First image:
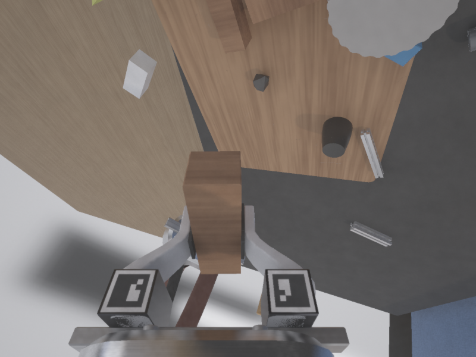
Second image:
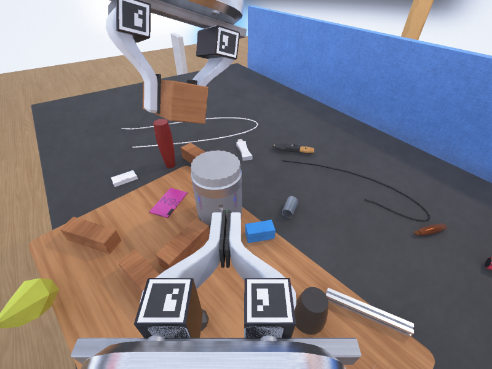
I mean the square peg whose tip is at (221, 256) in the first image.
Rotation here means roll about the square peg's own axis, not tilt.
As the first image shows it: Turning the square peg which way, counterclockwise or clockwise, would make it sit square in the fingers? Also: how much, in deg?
1° clockwise

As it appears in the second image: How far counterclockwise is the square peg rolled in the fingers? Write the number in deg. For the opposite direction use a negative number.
-1
